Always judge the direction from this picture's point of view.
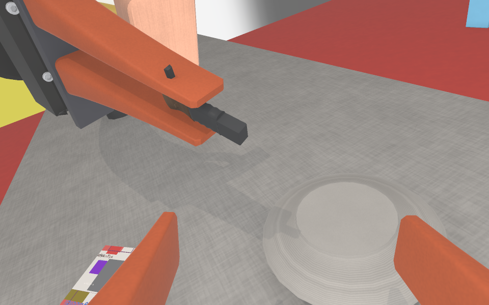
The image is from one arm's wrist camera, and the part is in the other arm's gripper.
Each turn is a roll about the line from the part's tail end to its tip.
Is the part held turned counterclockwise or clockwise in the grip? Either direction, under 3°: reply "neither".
counterclockwise
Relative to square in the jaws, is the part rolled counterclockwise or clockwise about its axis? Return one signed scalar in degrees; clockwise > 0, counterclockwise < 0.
-13
